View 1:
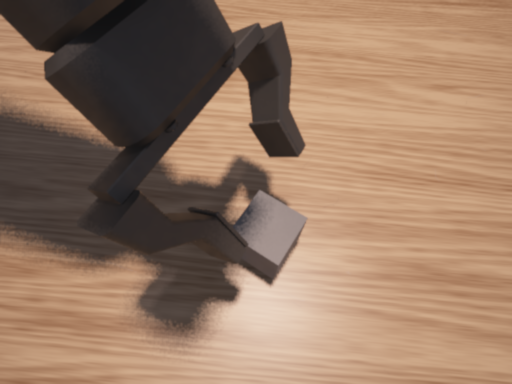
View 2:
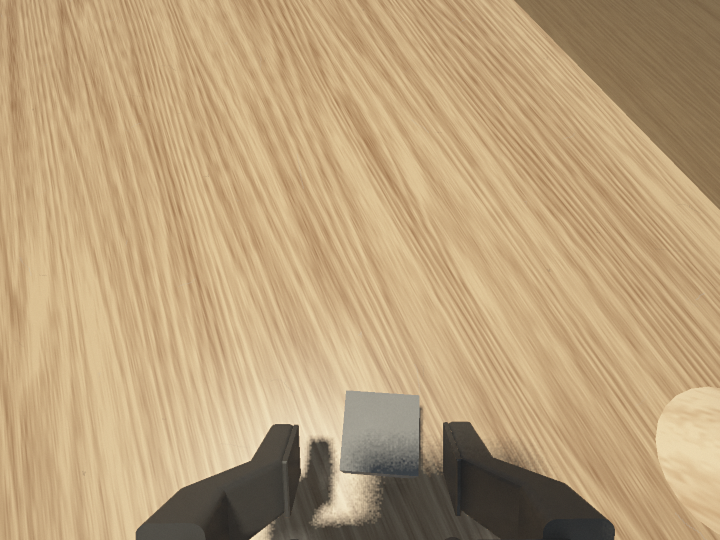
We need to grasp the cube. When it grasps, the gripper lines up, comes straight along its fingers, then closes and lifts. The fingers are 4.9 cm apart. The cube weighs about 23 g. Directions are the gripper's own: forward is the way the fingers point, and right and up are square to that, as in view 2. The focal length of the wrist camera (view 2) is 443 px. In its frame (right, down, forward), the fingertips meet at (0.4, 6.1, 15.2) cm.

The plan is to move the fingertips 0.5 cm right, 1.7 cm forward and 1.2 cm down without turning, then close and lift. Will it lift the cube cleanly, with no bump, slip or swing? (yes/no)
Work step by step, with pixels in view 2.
Open fingertips: (320, 453) and (447, 451)
Their height above the table: 2.7 cm
Way in: clear.
The fingers overlap it by 0.7 cm from their tips.
Width at the pads: 2.9 cm
Once gripped, the pads press on it head-on.
Weight: about 23 g
Center of mass: (380, 435)
The pads can hold that.
Answer: yes
